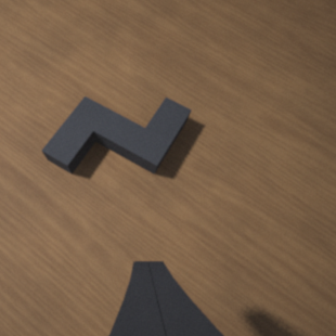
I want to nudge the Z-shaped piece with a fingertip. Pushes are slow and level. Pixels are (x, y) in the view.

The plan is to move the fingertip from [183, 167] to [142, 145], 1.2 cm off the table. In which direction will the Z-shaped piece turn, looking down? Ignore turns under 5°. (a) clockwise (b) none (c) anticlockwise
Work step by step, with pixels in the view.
In the view, it goes mostly left.
The center of mass is at [119, 135].
The push's line passes through the center of mass.
Pushing left, through the center of mass, slides it with almost no turn.
Answer: b
